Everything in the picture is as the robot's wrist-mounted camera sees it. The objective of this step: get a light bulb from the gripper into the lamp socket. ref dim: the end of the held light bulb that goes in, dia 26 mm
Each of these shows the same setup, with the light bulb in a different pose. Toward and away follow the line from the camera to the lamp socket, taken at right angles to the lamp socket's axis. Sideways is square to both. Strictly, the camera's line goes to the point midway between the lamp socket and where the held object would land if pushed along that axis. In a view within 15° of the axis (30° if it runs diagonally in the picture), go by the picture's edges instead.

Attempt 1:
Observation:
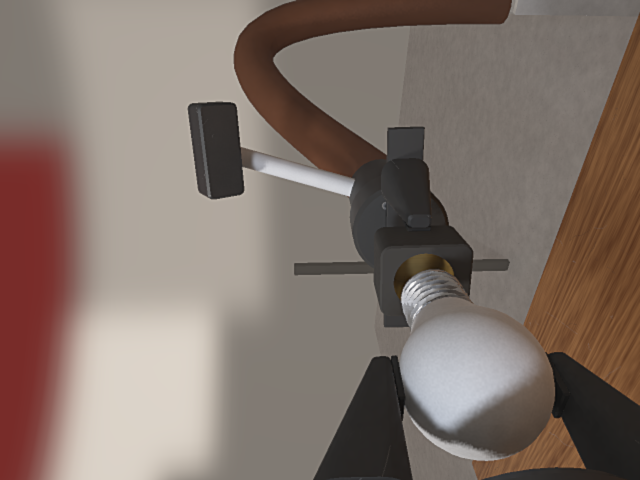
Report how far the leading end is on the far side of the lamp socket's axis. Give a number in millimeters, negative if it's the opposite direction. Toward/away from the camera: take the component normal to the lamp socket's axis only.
0.0

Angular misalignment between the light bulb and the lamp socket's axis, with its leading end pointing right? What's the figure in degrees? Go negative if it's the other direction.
0
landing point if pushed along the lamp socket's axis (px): (423, 281)

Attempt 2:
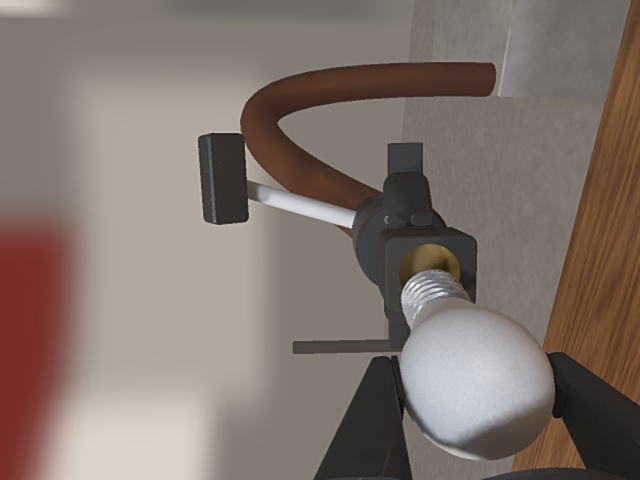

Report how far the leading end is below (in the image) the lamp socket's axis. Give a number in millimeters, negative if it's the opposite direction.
6.1

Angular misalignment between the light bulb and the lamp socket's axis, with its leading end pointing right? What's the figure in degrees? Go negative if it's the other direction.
0
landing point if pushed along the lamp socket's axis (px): (423, 287)

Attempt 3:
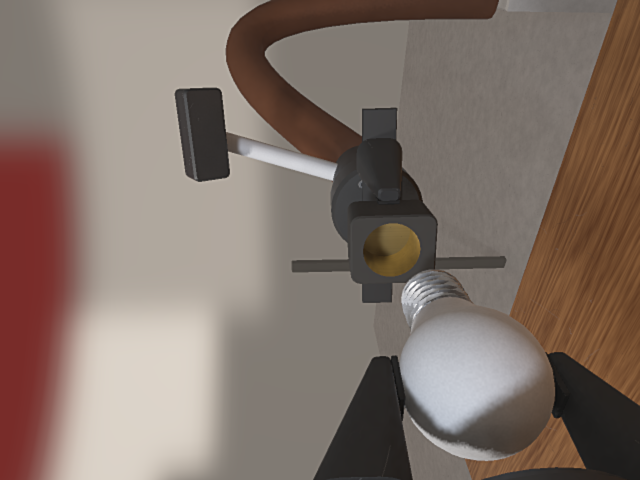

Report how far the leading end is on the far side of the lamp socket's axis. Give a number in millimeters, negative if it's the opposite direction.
13.4

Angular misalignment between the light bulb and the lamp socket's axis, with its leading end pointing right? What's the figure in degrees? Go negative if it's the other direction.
0
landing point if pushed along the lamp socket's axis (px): (416, 267)

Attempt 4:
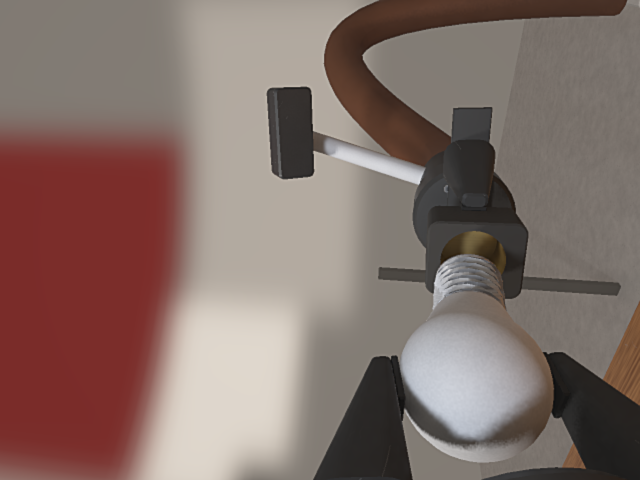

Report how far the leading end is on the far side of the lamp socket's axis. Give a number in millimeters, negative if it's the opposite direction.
1.6

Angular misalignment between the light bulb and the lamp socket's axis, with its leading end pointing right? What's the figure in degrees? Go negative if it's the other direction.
6
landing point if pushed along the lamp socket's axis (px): (464, 265)

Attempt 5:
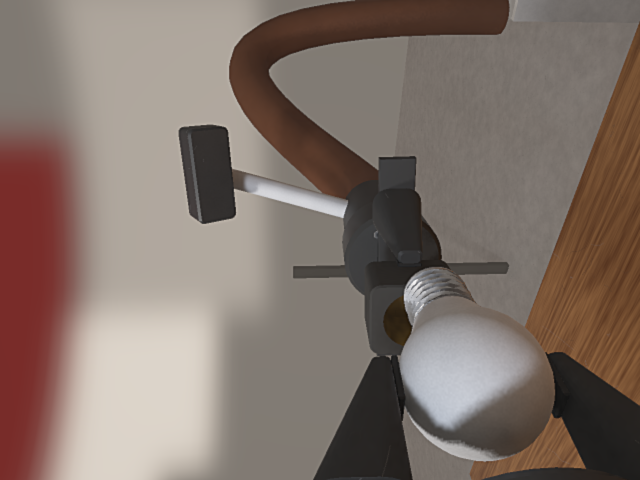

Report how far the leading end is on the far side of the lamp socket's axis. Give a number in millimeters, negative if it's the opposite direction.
-11.6

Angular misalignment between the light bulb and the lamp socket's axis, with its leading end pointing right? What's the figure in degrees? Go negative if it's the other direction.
2
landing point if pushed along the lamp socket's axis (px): (431, 288)

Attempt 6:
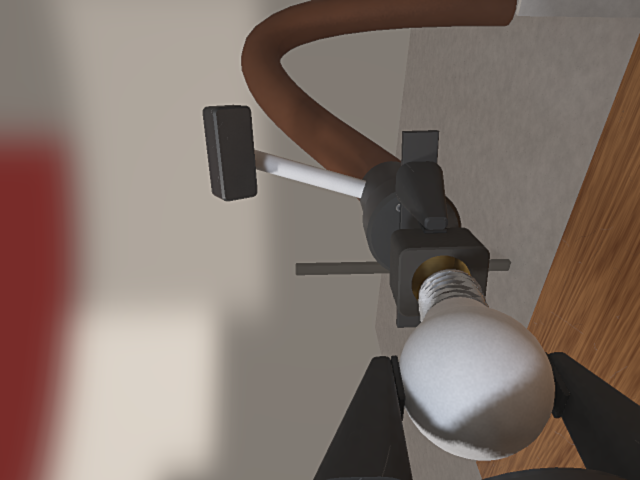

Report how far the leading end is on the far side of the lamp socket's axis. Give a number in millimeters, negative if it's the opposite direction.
-2.8

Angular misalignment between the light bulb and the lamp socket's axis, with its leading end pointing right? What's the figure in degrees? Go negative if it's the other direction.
7
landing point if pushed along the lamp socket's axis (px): (438, 277)

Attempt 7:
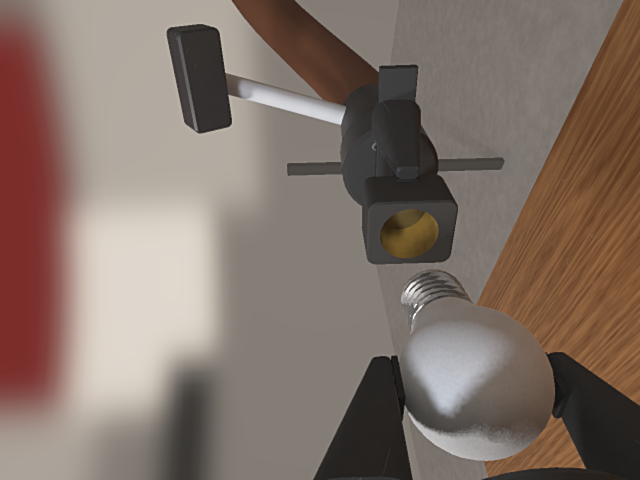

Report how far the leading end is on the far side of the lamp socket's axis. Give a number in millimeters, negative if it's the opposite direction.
11.0

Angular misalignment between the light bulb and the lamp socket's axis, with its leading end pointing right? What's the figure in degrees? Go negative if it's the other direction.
-4
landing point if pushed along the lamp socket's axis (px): (416, 252)

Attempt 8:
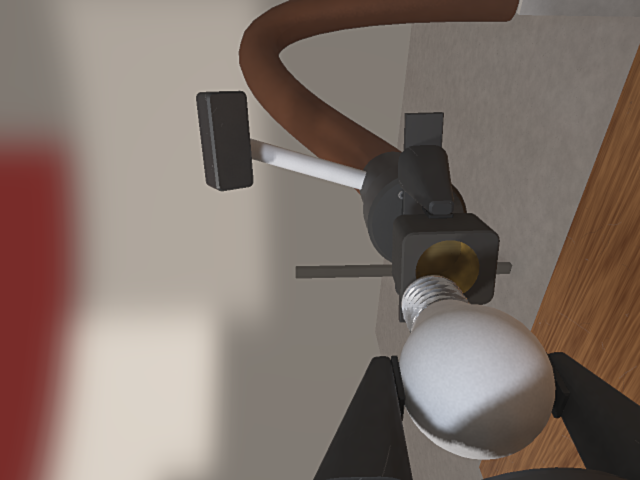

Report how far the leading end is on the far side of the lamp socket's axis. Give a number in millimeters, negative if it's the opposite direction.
5.9
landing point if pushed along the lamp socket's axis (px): (427, 294)
